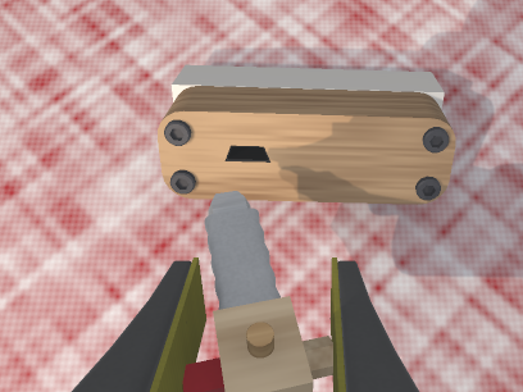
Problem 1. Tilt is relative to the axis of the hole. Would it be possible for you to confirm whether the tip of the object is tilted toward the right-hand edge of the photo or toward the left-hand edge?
It is tilted toward the left-hand edge.
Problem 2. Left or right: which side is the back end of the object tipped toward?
Right
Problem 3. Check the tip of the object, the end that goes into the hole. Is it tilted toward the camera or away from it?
Toward the camera
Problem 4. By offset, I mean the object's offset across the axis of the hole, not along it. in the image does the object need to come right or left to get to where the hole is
right
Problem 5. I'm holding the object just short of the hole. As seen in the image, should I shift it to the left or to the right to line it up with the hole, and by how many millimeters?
To the right, 2.3 mm
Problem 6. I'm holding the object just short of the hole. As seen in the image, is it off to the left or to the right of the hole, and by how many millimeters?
To the left, 2.3 mm
